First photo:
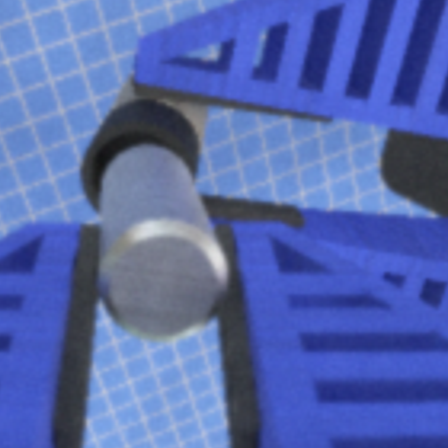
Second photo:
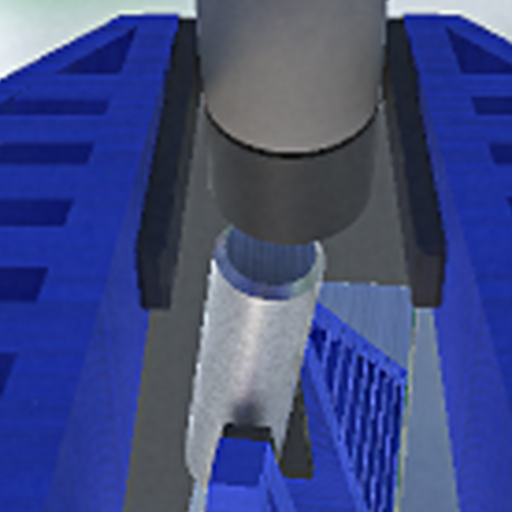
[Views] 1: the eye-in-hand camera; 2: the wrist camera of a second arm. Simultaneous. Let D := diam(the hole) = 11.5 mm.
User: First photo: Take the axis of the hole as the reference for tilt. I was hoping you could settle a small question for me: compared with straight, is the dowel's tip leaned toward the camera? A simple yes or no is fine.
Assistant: No
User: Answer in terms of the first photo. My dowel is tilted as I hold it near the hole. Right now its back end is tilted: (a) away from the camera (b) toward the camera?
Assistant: b
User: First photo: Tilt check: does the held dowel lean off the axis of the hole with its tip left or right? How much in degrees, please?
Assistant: left, 6.0°
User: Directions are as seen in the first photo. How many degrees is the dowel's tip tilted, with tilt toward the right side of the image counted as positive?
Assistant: -6.0°
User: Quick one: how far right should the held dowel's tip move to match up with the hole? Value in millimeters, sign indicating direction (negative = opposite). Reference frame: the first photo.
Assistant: -1.5
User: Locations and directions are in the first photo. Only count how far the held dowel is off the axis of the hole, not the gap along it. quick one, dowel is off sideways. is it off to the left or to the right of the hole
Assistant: to the right
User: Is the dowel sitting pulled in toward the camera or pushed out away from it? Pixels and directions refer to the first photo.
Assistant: Pulled in toward the camera, 2.1 mm.
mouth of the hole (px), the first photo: [137, 177]
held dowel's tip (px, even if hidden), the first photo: [147, 189]
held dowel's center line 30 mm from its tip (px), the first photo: [162, 275]
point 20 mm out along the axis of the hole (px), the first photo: [113, 243]
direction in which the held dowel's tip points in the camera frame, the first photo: [-0.09, -0.30, 0.95]
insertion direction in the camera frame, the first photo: [0.06, -0.41, 0.91]
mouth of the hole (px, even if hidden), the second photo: [291, 177]
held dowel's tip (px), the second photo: [271, 249]
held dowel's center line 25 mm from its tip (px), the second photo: [239, 415]
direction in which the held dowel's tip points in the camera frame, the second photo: [0.16, -0.81, -0.56]
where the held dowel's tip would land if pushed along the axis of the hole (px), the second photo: [269, 193]
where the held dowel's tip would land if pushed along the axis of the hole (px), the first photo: [154, 166]
